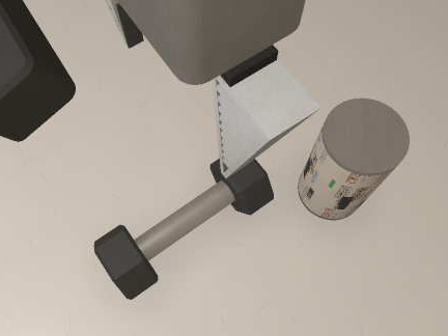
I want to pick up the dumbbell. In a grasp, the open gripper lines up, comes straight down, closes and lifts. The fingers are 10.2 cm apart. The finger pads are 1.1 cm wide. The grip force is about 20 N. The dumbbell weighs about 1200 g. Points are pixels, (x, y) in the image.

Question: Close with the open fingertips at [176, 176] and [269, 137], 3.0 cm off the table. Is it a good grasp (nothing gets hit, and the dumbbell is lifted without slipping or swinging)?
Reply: No.
